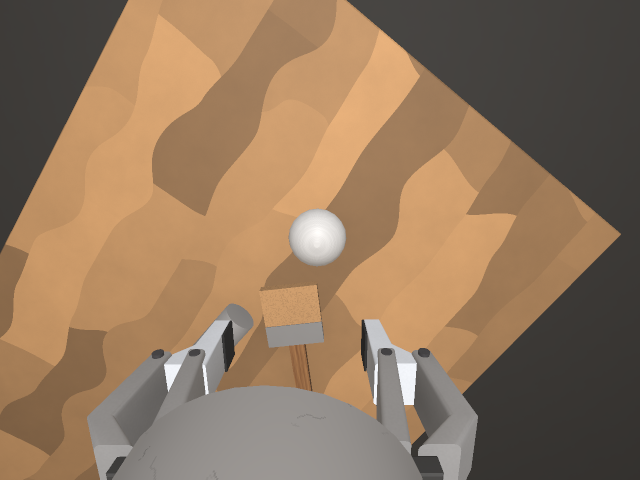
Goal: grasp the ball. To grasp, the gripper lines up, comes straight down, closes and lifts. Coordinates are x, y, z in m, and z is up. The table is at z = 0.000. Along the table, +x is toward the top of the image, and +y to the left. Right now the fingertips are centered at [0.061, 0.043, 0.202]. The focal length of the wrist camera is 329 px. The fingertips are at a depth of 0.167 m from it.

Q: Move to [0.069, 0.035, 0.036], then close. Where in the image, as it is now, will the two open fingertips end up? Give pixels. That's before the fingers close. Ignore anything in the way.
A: [285, 239] and [350, 238]

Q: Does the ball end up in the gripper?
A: Yes

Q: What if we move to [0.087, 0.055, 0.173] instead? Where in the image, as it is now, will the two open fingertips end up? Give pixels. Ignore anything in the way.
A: [224, 269] and [337, 268]

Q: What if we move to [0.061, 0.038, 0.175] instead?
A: [254, 313] and [364, 312]
